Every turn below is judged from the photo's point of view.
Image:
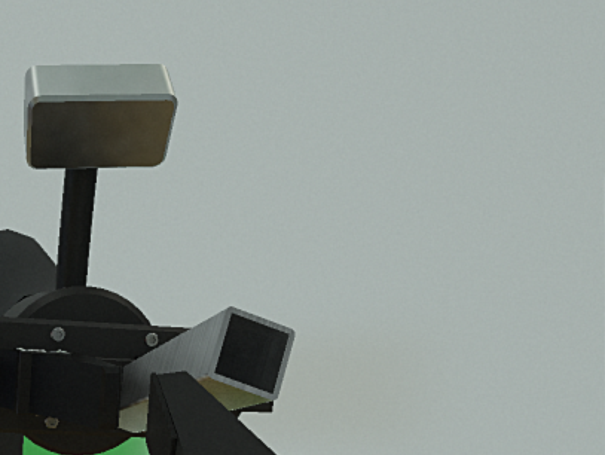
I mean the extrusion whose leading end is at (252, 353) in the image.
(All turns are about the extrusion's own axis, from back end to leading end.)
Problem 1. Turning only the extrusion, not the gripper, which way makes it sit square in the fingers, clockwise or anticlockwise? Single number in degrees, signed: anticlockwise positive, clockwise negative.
17
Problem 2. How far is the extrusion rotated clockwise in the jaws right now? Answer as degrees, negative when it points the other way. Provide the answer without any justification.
17
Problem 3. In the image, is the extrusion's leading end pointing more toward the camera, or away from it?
toward
